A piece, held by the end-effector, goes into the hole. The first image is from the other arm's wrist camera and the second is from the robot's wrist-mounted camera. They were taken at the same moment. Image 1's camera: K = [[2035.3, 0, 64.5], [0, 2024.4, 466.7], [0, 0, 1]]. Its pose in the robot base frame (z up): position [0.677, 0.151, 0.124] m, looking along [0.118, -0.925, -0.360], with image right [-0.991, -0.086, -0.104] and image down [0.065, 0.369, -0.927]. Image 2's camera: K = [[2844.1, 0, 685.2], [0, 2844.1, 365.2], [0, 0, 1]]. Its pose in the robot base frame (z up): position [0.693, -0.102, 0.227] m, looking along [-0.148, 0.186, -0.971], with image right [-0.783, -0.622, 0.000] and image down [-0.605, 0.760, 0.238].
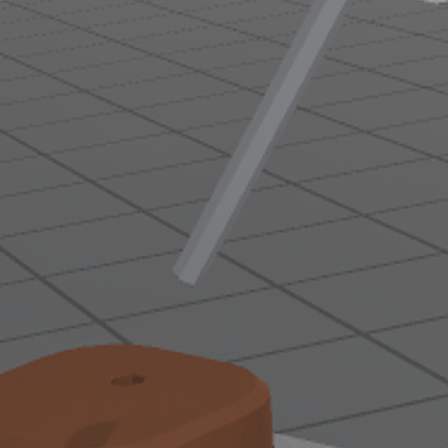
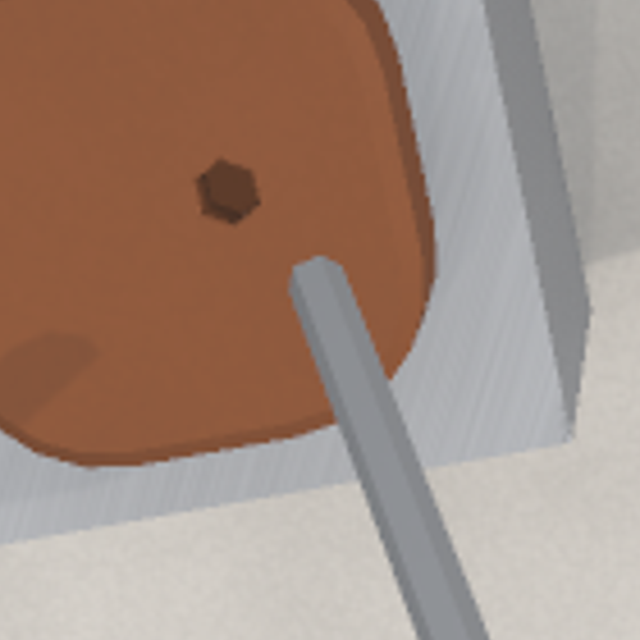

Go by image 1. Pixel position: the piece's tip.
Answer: (186, 278)
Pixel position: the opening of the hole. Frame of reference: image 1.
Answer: (127, 379)
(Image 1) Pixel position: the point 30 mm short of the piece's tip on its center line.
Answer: (315, 35)
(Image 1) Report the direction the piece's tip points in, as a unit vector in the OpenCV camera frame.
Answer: [-0.41, 0.78, 0.48]
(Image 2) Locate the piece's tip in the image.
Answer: (314, 276)
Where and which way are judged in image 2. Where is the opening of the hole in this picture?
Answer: (226, 192)
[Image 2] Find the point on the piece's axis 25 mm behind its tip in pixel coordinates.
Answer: (421, 553)
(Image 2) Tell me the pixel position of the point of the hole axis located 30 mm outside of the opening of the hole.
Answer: (136, 295)
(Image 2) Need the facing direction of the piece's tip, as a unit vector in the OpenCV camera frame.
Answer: [-0.32, -0.61, 0.73]
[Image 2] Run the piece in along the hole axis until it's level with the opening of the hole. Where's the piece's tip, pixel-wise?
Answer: (336, 242)
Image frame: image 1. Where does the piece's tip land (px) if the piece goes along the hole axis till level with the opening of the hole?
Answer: (193, 369)
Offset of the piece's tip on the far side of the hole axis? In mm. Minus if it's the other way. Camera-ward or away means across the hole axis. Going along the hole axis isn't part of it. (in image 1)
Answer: 1.2
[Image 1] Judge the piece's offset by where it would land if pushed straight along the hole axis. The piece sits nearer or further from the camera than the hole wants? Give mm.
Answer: Further, 1.2 mm.
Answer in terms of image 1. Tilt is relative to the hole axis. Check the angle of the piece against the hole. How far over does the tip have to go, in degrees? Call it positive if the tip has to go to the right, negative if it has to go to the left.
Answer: +30°
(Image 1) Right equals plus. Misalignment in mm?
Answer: 7.4 mm
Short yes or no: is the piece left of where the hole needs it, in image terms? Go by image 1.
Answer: No
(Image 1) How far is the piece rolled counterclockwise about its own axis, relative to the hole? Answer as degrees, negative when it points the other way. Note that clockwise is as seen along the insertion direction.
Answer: -19
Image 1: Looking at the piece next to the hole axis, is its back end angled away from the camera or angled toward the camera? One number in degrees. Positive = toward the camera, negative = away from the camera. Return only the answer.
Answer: 11
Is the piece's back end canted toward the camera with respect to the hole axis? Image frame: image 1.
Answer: Yes
